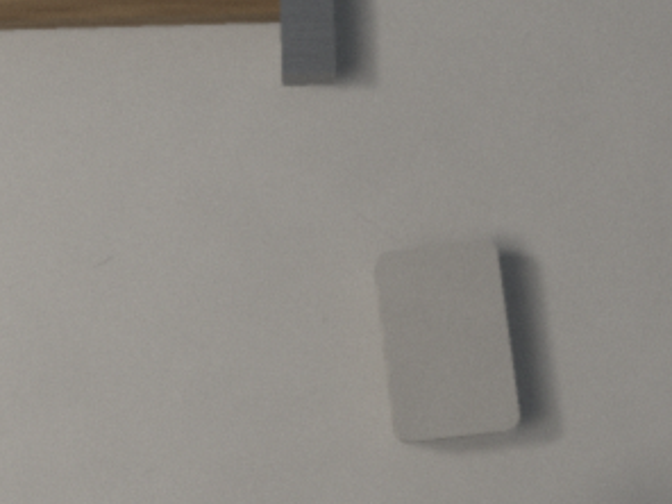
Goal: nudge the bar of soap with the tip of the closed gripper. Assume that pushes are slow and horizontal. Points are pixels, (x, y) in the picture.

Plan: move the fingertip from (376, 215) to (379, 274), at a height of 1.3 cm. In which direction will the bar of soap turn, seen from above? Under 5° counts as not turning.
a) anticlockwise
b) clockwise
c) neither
a

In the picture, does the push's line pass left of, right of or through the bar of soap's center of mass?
Left of it

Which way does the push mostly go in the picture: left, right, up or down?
down
